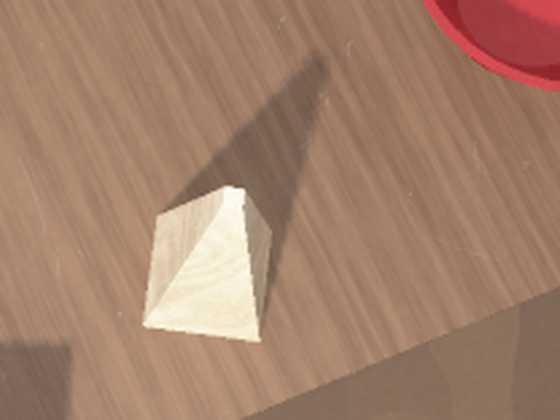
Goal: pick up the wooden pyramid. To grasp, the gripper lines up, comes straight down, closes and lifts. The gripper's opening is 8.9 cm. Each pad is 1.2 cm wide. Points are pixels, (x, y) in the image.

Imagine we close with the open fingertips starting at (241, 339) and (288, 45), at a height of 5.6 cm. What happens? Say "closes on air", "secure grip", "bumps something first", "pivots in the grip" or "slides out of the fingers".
secure grip
